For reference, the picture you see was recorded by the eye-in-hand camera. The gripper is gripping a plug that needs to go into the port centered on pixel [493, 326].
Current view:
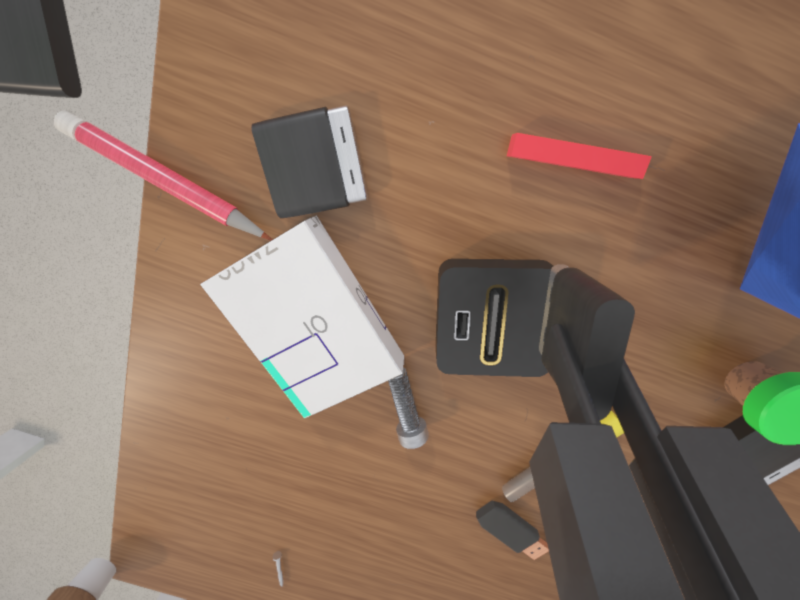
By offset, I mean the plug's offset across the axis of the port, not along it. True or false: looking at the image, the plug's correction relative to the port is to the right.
False
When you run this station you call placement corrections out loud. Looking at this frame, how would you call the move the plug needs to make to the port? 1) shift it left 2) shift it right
1
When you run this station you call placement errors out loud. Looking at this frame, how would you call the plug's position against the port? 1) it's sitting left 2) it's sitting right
2
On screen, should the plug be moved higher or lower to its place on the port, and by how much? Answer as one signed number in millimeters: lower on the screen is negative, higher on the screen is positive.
-14.9 mm
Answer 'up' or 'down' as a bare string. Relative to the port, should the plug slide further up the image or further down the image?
down
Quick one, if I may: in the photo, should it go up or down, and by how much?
Down, 14.9 mm
